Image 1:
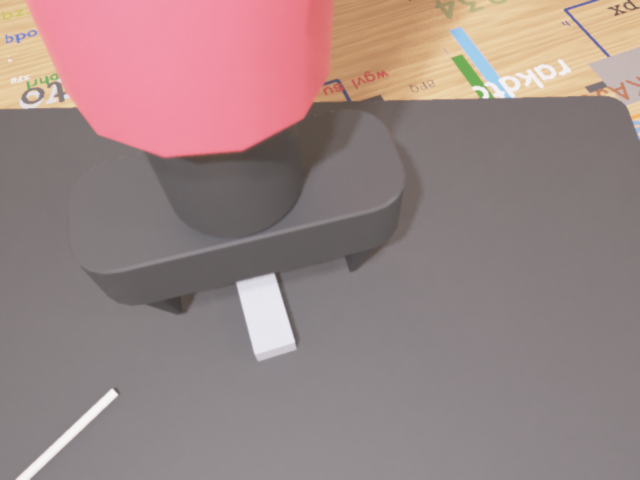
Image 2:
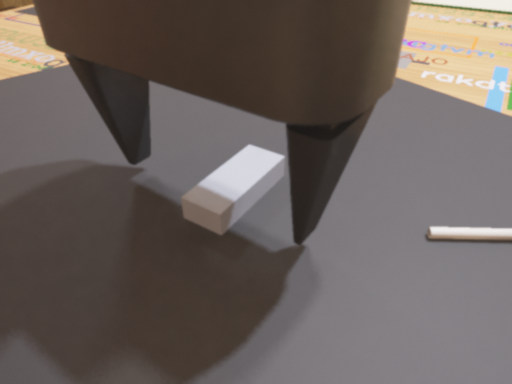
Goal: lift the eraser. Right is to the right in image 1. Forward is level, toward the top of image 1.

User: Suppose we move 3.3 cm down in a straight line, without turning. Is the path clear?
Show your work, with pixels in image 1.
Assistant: Path of the gripper's tip: (265, 283) to (272, 307)
Height above the table: 0.7 cm to -2.6 cm
After 0.7 cm, a finger hits the table at (344, 261).
Answer: No.
